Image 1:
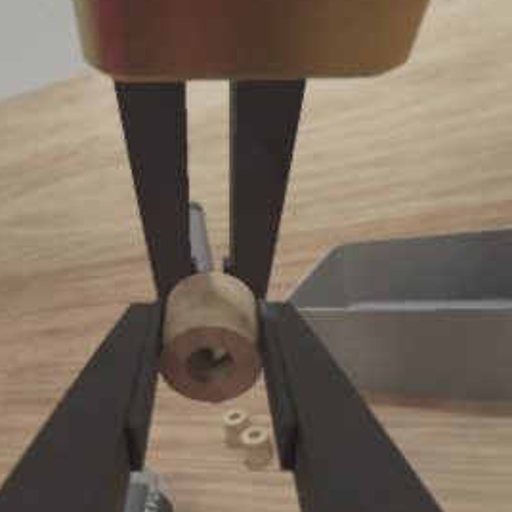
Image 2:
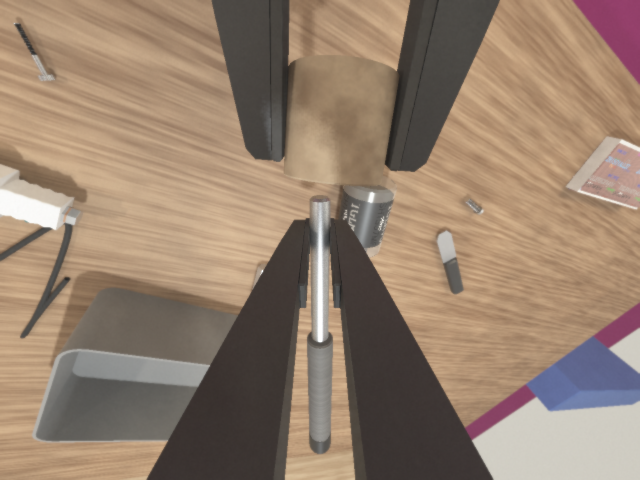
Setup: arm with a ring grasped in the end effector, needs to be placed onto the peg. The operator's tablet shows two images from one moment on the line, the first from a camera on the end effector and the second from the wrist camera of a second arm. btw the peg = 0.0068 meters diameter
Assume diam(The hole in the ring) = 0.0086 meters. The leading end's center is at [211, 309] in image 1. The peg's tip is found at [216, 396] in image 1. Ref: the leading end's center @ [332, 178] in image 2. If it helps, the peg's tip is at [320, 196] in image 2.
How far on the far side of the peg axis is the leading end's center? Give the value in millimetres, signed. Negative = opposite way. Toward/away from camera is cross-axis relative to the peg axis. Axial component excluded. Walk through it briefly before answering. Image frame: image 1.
Image 1: leading end at [211, 309], peg at [216, 396]
Image 2: leading end at [332, 178], peg at [320, 196]
Let g be the gap along the axis, d the offset away from image 1's camera, and s the offset to the right in image 1
s ≈ 1.6 mm
In image 1 it looks -16.9 mm out along the axis: 0.67 g + 0.74 d - 0.01 s = -16.9
In image 2 it looks 3.2 mm out along the axis: 0.97 g + 0.24 d - 0.03 s = 3.2
Solving: g = 11.6 mm, d = -33.3 mm
Answer: -33.3

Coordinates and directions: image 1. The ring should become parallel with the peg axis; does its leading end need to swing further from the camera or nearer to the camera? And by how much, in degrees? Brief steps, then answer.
If it were straight, the ring would be seen about 32° from end-on
It's seen about 36° from end-on
Its tail end leans 36 - 32 = 4° further from the camera, so its leading end points nearer to the camera
Answer: Further, 4°

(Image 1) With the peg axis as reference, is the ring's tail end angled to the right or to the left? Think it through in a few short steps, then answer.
Leading end at [211, 309]
10 mm back along its center line: [210, 342]
If it were straight, that would be at [215, 338]
The difference has a component of 5.7 px to the left
At about 5.56 px/mm, that's 5.7 / 5.56 = 1.0 mm
Its tail end leans asin(1.0 / 10) = 6° that way, so its leading end points to the right
Answer: Left
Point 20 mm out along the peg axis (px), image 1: [224, 457]
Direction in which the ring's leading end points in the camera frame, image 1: [0.02, -0.61, 0.79]
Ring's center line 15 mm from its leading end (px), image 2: [342, 85]
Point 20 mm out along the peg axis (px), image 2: [320, 128]
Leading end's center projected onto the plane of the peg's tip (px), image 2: [331, 237]
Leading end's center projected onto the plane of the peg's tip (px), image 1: [206, 281]
